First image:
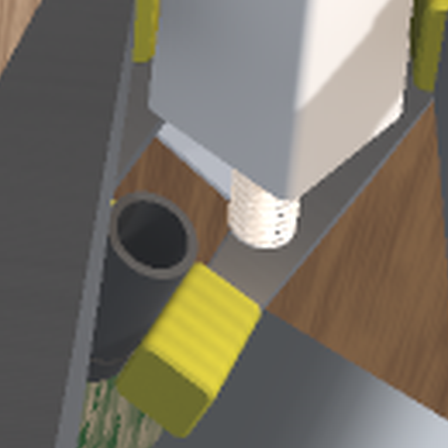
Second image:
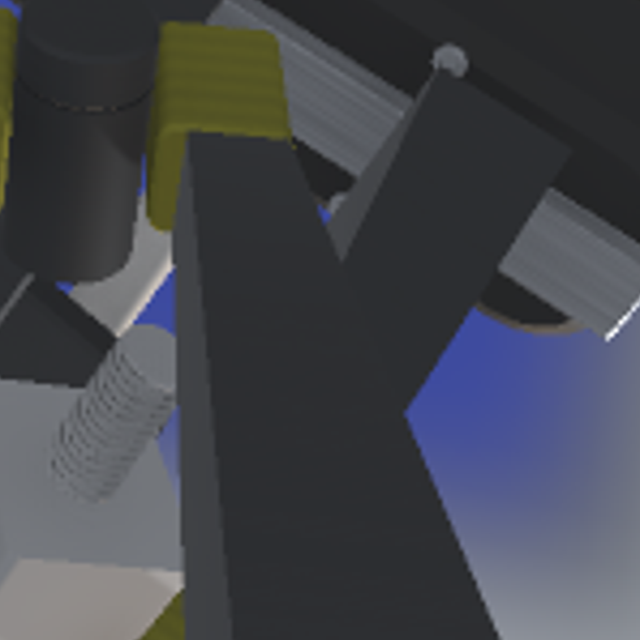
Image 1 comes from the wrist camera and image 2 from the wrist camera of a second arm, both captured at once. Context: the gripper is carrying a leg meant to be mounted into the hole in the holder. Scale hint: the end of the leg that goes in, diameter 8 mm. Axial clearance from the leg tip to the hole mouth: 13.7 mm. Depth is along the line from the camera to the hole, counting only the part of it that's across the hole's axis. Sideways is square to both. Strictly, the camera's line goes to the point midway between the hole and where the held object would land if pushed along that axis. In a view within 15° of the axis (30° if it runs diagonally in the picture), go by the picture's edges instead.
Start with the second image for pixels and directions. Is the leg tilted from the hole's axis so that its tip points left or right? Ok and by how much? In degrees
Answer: right, 20.3°
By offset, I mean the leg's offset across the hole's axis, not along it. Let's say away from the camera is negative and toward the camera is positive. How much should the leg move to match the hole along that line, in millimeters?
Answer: +2.1 mm
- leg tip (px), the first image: [261, 224]
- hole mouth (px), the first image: [152, 234]
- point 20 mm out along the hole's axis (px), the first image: [216, 134]
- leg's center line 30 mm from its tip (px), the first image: [285, 17]
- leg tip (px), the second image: [159, 354]
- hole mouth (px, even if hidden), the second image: [65, 239]
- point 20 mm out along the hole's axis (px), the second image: [47, 402]
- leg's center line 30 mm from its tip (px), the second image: [25, 549]
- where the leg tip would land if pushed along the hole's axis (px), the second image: [176, 241]
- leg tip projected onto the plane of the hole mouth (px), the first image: [215, 290]
